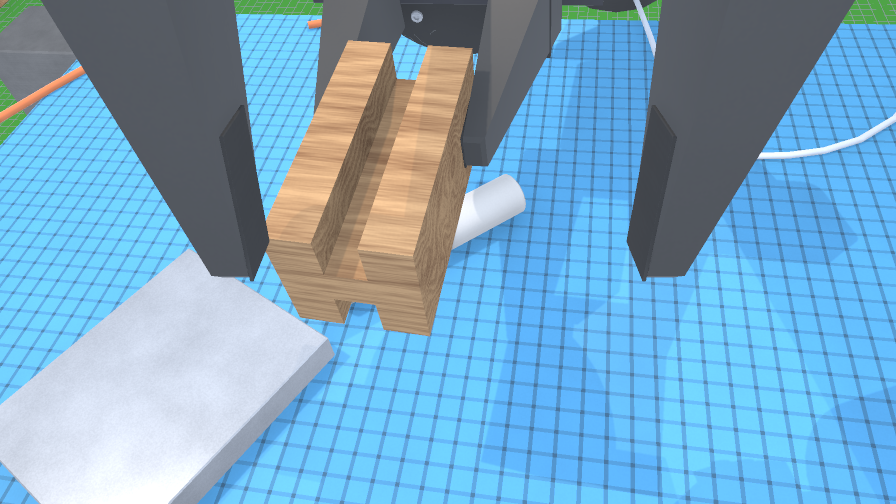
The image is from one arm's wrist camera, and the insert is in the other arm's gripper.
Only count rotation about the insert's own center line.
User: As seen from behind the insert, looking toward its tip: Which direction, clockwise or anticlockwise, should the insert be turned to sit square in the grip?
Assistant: Clockwise
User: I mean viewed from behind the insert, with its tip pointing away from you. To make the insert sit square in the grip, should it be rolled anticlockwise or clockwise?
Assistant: Clockwise
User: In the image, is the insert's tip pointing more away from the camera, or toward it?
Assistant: Toward
